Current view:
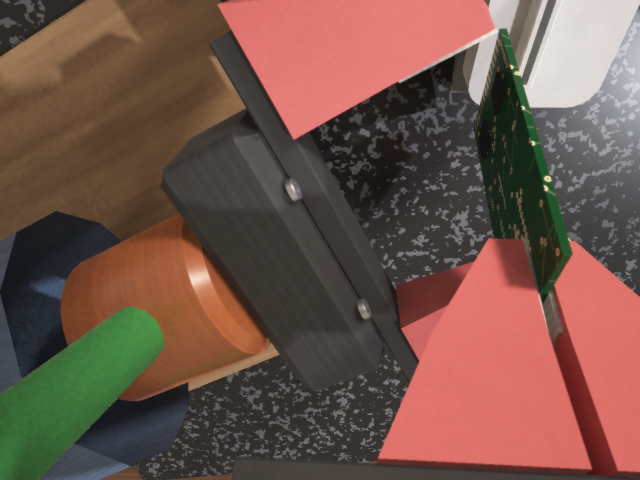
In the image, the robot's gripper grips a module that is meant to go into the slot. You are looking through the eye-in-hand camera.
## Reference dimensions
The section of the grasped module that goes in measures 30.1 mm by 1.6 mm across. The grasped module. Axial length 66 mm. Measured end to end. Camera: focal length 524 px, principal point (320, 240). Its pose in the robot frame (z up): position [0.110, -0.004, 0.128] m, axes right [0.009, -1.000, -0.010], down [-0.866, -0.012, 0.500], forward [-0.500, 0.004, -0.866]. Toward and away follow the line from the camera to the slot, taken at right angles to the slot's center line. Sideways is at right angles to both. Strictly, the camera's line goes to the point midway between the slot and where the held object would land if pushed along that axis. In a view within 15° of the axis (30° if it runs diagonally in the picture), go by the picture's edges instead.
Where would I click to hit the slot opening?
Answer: (542, 29)
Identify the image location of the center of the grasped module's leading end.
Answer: (488, 82)
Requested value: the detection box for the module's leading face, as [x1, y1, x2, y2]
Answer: [473, 27, 506, 128]
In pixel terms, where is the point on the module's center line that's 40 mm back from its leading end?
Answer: (514, 197)
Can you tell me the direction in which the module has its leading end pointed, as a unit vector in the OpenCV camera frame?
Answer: [0.06, -0.79, 0.61]
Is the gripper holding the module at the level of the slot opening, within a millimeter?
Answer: yes
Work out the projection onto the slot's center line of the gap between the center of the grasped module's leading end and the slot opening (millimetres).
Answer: 0.8 mm
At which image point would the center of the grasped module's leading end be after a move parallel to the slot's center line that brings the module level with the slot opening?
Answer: (487, 80)
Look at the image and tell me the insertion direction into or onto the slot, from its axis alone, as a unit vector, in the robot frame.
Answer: [0.34, 0.00, -0.94]
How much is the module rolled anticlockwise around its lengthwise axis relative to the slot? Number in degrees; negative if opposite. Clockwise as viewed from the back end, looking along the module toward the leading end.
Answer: 2
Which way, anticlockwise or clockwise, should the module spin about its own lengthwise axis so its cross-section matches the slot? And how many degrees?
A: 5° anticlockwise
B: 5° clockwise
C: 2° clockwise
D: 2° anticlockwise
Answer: C
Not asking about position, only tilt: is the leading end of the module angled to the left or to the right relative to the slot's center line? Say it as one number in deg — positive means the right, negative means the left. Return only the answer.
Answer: 4
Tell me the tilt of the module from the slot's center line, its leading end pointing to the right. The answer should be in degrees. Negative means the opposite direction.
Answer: 4
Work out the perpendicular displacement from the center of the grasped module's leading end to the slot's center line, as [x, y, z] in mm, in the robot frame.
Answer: [13.2, -9.4, 4.7]
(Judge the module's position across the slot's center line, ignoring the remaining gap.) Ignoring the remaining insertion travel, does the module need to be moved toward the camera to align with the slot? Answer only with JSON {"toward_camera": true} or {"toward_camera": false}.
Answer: {"toward_camera": true}
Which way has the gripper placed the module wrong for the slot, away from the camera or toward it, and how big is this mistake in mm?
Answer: Away from the camera, 6.3 mm.
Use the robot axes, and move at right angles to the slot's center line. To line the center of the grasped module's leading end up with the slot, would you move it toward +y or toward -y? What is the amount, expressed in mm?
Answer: -y, 9.4 mm
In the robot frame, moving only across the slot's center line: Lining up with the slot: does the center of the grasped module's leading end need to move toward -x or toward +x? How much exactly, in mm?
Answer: +x, 13.2 mm
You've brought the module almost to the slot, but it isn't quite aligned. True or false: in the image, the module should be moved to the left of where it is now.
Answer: False
